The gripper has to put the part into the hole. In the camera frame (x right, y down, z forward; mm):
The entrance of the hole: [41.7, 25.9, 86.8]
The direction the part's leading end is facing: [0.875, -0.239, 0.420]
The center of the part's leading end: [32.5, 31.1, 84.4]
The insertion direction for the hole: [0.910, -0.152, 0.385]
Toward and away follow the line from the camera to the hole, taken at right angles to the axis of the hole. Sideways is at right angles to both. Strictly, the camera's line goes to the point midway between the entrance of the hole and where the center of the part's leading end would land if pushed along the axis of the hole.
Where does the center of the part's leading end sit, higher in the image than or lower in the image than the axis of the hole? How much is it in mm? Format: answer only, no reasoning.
lower, 2.4 mm
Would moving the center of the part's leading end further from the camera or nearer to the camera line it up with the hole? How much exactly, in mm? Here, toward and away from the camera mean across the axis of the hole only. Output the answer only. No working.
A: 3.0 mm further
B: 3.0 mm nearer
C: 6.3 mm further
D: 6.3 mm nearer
B
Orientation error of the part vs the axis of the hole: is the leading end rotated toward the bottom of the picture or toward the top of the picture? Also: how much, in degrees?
up, 5.7°
